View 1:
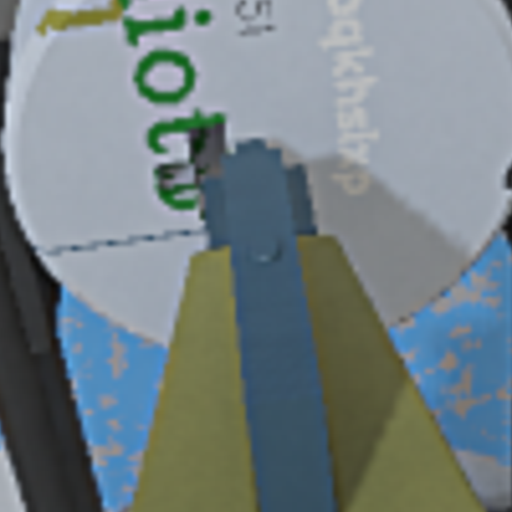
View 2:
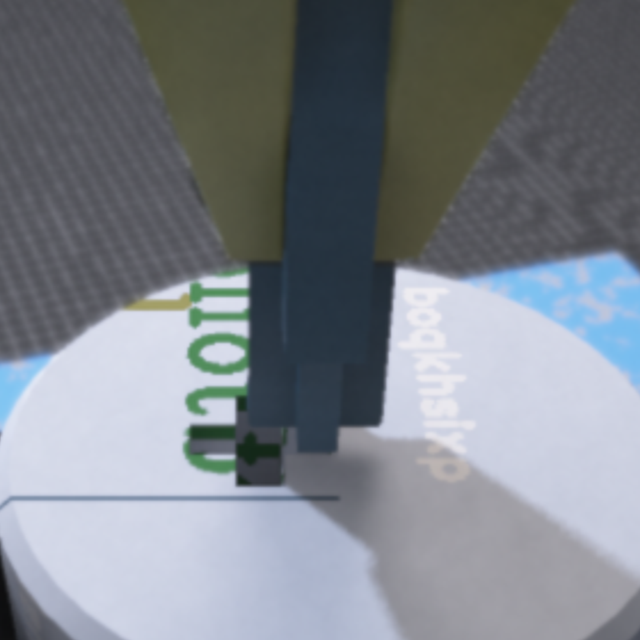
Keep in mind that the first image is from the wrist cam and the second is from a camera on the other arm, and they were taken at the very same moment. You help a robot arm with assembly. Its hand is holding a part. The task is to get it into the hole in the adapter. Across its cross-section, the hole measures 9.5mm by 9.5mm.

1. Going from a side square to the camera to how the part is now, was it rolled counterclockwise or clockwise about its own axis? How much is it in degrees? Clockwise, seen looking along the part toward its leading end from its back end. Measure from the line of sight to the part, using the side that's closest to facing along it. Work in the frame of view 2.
Counterclockwise, 4 degrees
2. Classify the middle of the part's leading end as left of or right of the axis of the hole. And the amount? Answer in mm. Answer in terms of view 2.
Right, 3.6 mm
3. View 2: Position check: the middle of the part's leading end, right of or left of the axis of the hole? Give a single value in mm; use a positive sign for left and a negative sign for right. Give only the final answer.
-3.6
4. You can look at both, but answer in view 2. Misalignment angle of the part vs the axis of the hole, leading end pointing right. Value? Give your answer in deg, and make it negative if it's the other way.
0
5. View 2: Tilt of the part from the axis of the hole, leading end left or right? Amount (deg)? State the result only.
0 degrees
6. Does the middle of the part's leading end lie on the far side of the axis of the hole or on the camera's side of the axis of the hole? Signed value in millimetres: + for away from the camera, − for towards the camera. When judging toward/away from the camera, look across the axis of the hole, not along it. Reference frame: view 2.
-0.1
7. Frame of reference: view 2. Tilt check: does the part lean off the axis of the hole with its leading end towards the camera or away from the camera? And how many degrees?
Towards, 5 degrees
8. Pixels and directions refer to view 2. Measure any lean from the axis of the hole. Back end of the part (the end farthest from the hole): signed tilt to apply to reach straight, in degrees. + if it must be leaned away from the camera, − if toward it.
-5°
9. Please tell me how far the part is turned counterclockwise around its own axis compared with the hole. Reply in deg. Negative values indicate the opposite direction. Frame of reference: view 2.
0
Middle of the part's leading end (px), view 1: (254, 183)
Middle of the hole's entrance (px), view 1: (212, 173)
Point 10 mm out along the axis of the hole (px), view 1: (218, 240)
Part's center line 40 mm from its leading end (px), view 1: (295, 487)
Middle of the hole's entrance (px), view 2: (259, 439)
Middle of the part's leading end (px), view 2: (314, 416)
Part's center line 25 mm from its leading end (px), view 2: (332, 18)
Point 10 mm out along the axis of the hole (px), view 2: (261, 313)
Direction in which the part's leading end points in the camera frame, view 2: [0.00, 0.75, 0.67]
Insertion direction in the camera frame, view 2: [0.00, 0.68, 0.73]
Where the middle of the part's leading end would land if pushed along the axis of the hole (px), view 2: (312, 441)
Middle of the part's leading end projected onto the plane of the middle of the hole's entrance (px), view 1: (253, 169)
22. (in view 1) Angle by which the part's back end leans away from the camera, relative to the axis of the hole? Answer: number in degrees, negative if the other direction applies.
-5
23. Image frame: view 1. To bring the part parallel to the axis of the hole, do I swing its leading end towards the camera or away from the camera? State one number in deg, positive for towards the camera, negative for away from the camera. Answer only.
+5
